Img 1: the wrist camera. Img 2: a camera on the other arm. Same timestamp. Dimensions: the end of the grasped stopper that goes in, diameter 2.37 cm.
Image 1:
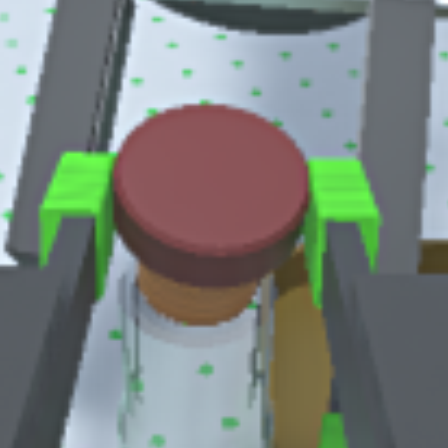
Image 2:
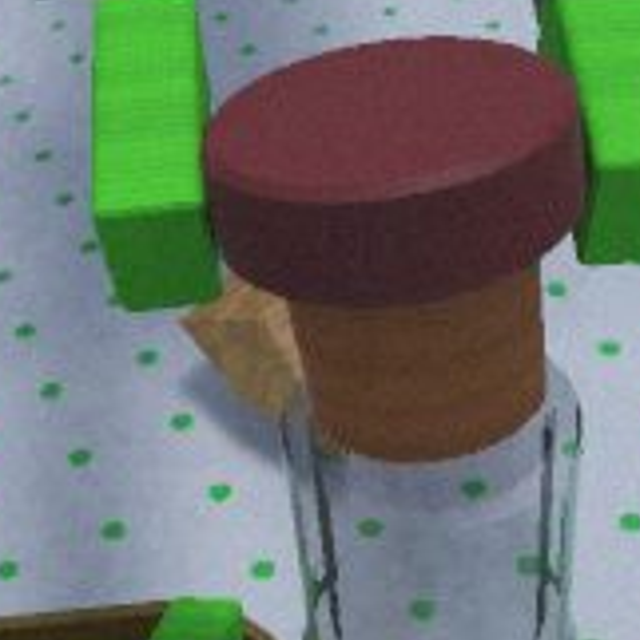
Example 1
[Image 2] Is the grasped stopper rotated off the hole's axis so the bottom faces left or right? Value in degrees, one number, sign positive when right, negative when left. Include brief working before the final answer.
Bottom at (430, 392)
30 mm back along its center line: (385, 108)
If it were straight, that would be at (421, 133)
The difference has a component of 36.2 px left
At about 11.85 px/mm, that's 36.2 / 11.85 = 3.1 mm
Its tail end leans asin(3.1 / 30) = 6° that way, so its bottom points right
Answer: 6
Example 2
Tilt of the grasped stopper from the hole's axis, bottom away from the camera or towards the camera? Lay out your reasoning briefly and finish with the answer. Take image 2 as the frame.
If it were straight, the grasped stopper would be seen about 46° from end-on
It's seen about 56° from end-on
Its tail end leans 56 - 46 = 10° away from the camera, so its bottom points towards the camera
Answer: Towards
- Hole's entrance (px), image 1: (197, 289)
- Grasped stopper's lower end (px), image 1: (197, 276)
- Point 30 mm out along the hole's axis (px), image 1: (198, 167)
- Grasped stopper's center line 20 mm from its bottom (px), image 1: (207, 210)
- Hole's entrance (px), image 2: (431, 418)
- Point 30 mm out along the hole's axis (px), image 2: (422, 168)
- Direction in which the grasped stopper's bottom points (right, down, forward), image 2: [0.12, 0.82, 0.55]
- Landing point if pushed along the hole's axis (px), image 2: (431, 418)
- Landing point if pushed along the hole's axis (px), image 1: (197, 289)
